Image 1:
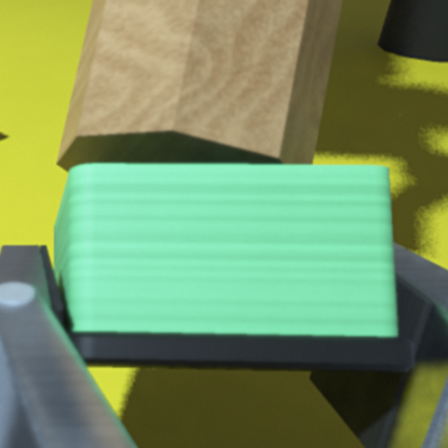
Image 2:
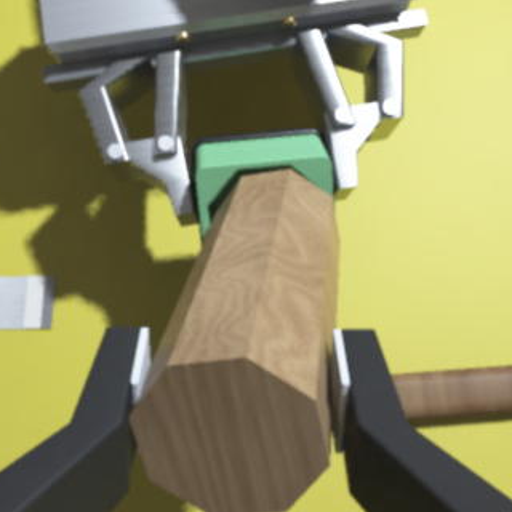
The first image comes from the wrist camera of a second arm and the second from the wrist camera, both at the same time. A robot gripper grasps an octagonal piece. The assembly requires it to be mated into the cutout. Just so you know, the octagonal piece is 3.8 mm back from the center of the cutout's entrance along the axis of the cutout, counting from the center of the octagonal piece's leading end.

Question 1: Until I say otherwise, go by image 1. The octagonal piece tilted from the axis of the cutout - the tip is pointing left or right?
Left

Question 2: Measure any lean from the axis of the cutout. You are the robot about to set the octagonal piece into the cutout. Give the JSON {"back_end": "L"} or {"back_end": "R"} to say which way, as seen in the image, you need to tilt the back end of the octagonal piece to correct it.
{"back_end": "L"}
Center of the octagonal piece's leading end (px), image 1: (174, 178)
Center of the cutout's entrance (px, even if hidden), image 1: (190, 204)
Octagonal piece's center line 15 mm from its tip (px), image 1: (193, 85)
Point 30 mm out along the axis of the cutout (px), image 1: (187, 16)
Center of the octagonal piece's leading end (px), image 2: (277, 226)
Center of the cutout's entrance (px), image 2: (268, 224)
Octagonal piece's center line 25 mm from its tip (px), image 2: (268, 269)
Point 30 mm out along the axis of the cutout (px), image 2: (278, 274)
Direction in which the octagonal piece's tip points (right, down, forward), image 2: [0.13, -0.35, 0.93]
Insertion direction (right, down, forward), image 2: [-0.08, -0.34, 0.94]
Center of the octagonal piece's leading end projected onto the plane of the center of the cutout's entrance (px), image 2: (276, 221)
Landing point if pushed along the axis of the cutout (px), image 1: (174, 203)
